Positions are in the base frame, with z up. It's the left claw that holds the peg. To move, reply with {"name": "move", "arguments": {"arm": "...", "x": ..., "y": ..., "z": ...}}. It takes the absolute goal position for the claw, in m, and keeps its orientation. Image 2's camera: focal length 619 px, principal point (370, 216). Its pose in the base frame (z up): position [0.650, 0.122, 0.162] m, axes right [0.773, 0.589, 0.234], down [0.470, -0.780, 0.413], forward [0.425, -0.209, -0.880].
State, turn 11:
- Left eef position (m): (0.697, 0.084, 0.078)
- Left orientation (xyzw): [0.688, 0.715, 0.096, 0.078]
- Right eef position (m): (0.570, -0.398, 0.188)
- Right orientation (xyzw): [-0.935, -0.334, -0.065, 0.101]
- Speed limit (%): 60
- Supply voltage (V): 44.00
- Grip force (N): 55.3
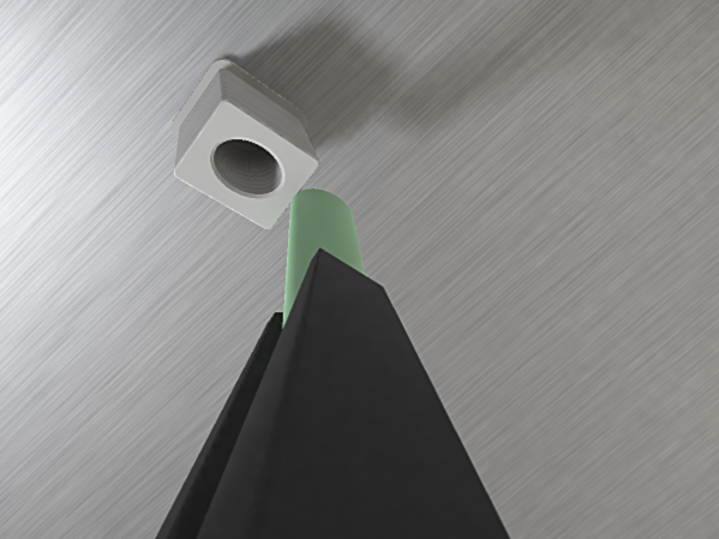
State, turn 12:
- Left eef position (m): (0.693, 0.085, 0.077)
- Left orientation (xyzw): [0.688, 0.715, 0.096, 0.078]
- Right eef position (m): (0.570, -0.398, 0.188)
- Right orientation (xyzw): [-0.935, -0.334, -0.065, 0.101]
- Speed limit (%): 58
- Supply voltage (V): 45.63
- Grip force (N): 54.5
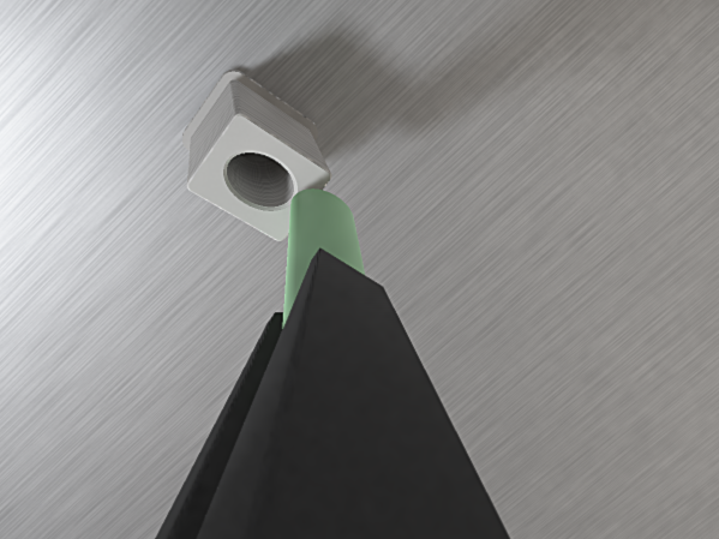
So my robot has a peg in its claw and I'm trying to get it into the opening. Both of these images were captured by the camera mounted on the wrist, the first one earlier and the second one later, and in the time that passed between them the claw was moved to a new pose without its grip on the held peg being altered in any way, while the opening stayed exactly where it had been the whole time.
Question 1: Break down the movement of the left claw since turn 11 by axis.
(-0.004, 0.001, -0.001)

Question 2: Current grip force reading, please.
54.5 N

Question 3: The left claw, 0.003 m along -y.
{"name": "move", "arguments": {"arm": "left", "x": 0.693, "y": 0.082, "z": 0.077}}
